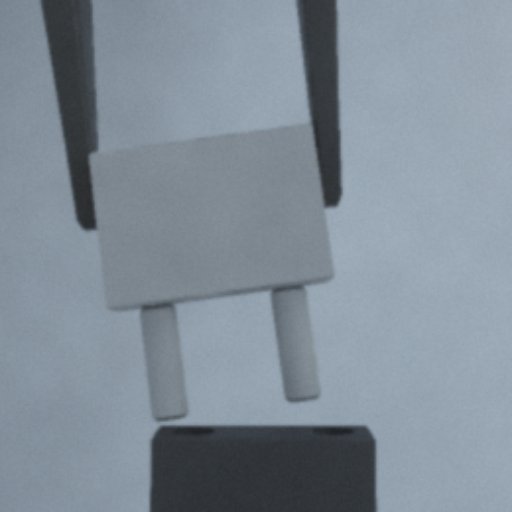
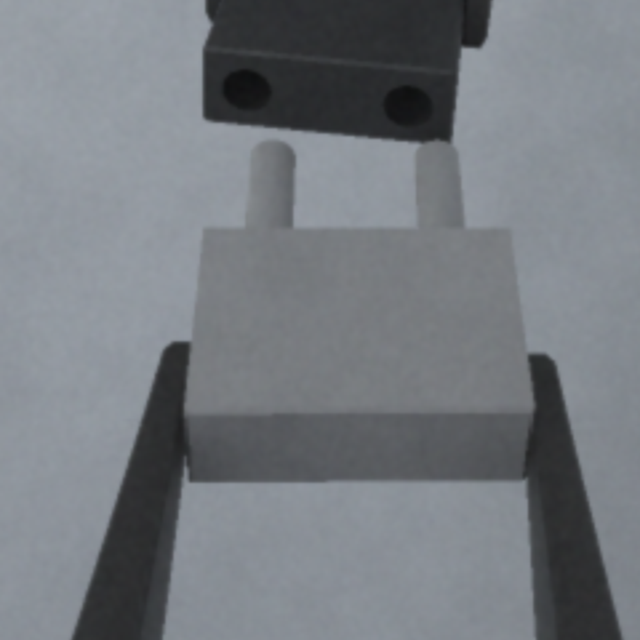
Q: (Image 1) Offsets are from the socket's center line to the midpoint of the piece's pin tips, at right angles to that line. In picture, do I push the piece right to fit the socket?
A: Yes

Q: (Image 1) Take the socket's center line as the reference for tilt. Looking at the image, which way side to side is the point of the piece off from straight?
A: Right

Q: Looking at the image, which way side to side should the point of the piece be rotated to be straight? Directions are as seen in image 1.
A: Left

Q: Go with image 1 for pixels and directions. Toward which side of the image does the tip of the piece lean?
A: Right

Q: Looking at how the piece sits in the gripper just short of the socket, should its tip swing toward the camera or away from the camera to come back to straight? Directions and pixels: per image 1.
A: Its tip should swing 5° away from the camera.

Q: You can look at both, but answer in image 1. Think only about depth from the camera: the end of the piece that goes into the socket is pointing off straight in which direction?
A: Toward the camera

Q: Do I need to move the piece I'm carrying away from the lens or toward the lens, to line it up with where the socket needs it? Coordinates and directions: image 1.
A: I need to move it toward the lens.

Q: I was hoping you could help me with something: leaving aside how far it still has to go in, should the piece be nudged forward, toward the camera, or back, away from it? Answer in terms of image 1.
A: forward

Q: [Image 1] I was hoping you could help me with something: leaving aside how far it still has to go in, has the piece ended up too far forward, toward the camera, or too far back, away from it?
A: back
